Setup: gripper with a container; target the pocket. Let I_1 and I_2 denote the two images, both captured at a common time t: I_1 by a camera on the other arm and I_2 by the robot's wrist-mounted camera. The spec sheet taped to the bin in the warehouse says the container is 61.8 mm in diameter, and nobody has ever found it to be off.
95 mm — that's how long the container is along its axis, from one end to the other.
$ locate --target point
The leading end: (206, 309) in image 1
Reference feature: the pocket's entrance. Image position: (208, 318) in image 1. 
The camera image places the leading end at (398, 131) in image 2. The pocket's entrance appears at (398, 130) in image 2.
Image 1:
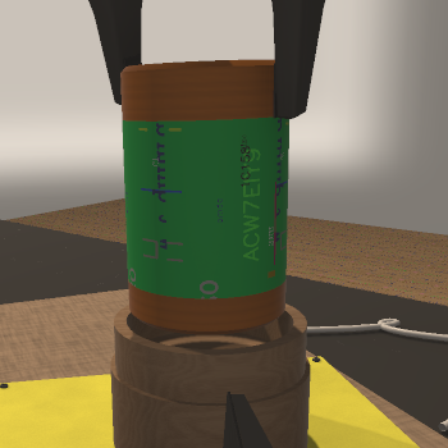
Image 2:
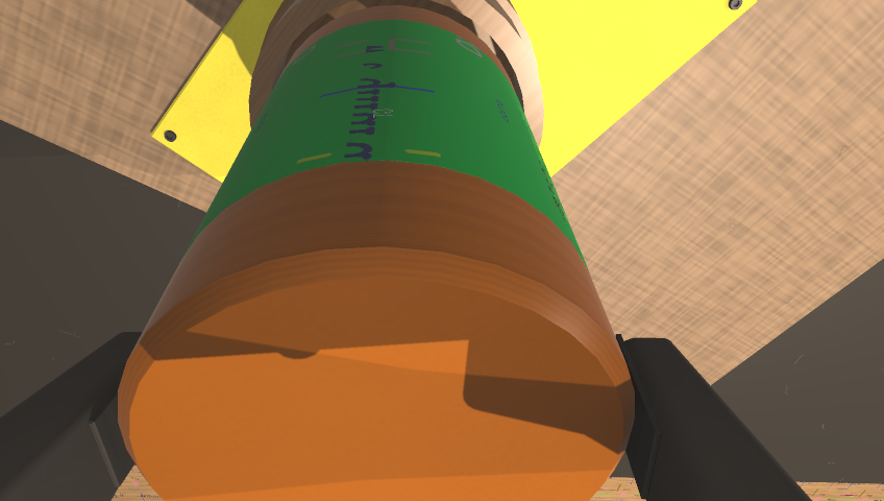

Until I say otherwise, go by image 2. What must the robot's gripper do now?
Move the container 2 mm away from the camera. Then push it straight in.
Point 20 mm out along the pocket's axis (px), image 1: (208, 270)
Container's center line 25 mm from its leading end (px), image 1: (205, 248)
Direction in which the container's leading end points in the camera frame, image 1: [0.03, 0.97, 0.24]
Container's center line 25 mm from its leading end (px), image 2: (396, 179)
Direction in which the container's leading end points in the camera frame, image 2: [-0.05, -0.59, 0.80]
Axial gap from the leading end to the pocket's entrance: 4 mm
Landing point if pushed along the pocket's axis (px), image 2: (398, 124)
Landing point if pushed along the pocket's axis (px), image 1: (206, 319)
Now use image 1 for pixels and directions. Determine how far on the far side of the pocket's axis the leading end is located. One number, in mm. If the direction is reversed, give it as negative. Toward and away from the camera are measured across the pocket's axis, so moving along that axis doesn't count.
-2
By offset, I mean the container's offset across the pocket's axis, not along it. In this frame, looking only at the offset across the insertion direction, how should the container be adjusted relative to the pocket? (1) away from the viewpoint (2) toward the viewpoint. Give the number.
1
